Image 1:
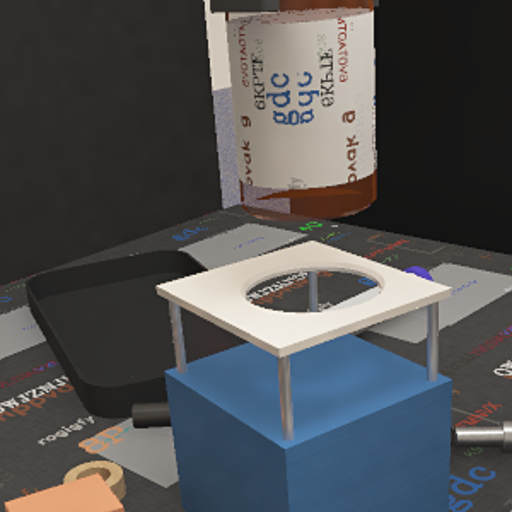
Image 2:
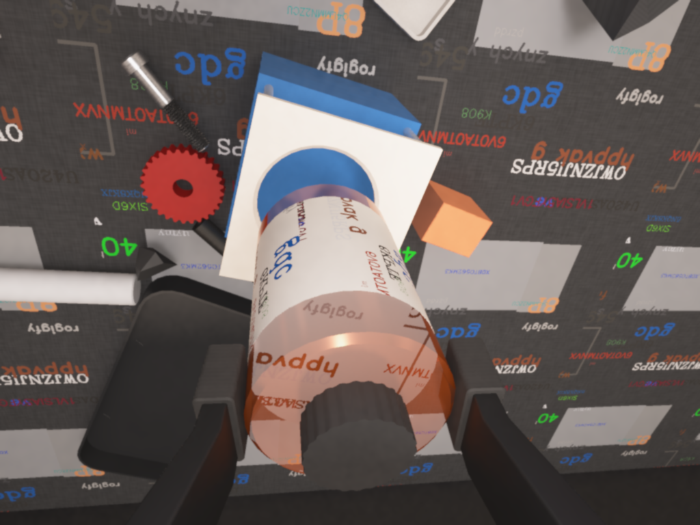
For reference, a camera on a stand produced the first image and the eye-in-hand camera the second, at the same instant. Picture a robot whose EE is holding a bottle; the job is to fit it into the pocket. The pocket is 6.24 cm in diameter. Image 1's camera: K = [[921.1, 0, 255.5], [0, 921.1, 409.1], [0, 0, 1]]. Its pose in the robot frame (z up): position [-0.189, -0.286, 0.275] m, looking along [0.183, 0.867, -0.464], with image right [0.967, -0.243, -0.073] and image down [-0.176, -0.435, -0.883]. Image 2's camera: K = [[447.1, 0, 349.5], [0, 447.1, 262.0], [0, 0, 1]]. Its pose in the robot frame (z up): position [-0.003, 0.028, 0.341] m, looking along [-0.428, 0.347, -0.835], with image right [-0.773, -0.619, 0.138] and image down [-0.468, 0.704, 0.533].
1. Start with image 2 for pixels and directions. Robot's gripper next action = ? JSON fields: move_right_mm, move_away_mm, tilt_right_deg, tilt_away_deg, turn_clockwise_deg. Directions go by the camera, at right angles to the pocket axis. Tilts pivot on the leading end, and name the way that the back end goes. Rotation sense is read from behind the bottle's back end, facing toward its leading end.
{"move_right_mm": 0.0, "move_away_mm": 0.0, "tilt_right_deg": 0, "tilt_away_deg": 0, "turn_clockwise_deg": 0}
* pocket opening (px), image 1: [312, 285]
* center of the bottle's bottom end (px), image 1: [308, 203]
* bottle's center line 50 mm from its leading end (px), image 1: [302, 85]
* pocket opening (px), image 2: [317, 207]
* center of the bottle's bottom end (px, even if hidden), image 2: [323, 243]
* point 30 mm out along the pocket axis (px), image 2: [322, 234]
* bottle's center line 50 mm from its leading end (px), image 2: [335, 313]
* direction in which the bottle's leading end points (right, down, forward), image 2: [-0.13, -0.54, 0.83]
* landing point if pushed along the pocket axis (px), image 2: [317, 207]
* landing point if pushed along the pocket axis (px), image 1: [312, 285]
